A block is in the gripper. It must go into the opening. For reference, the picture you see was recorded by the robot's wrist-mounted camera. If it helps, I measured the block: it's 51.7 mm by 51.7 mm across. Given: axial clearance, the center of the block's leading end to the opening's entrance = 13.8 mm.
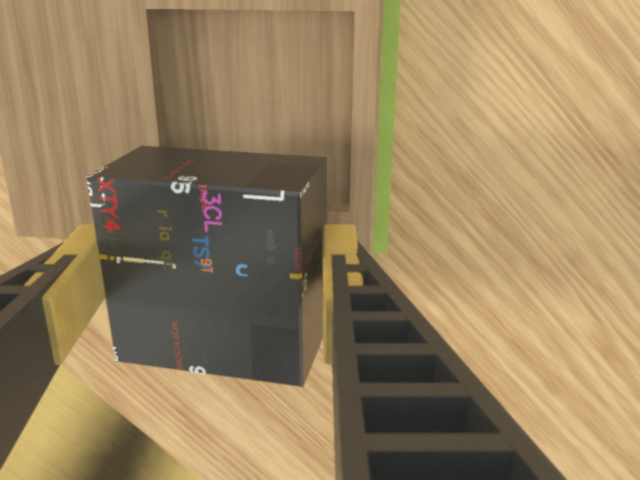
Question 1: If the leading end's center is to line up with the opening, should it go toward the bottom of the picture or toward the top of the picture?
Up

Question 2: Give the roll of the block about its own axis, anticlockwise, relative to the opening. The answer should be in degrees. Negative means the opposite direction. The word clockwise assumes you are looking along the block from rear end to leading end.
0

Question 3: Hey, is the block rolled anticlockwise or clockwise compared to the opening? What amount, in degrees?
0 degrees

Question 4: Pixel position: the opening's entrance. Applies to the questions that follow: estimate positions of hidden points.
(252, 115)

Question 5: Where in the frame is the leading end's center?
(237, 239)

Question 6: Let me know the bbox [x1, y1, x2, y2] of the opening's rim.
[145, 8, 354, 212]

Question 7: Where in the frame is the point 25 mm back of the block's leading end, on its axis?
(203, 279)

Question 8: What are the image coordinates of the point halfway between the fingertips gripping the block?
(219, 252)

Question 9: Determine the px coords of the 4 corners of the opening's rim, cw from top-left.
(145, 8), (354, 11), (349, 212), (164, 205)

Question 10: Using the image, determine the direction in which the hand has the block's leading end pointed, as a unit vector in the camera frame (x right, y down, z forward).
[0.22, -0.39, 0.89]

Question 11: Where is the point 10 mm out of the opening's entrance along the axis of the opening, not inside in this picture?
(245, 123)

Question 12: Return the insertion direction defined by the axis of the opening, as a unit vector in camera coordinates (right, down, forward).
[0.10, -0.40, 0.91]

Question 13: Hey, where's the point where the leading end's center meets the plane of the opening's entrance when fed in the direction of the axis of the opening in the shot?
(247, 221)
